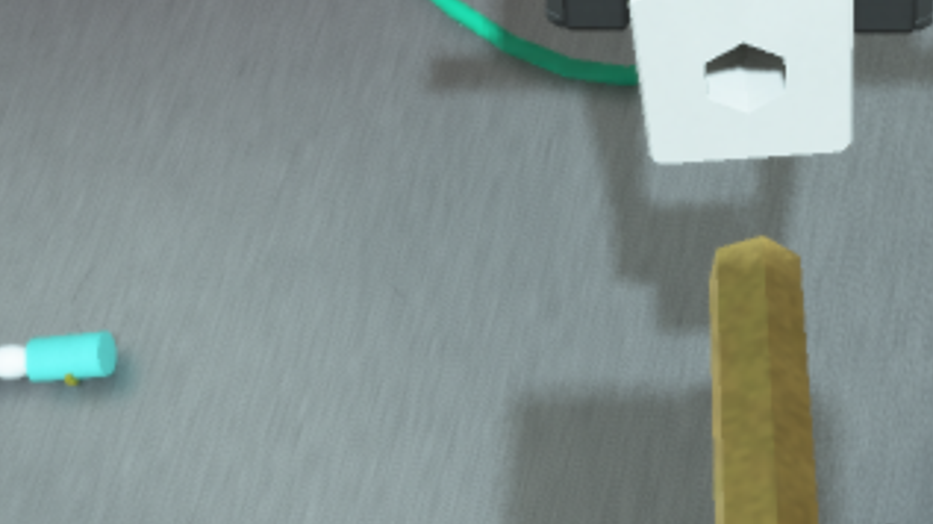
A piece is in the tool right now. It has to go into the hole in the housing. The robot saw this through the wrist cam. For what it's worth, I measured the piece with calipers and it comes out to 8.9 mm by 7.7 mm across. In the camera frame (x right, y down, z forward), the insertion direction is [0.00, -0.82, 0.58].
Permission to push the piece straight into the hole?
No. Roll the piece 12 degrees counterclockwise, as seen from its tail end. Then guide it straight in.
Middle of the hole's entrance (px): [745, 78]
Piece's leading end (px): [754, 264]
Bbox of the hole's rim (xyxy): [704, 44, 786, 111]
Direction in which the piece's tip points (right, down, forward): [0.00, -0.82, 0.58]
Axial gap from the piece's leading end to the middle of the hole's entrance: 25.2 mm
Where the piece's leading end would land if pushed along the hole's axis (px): [745, 78]
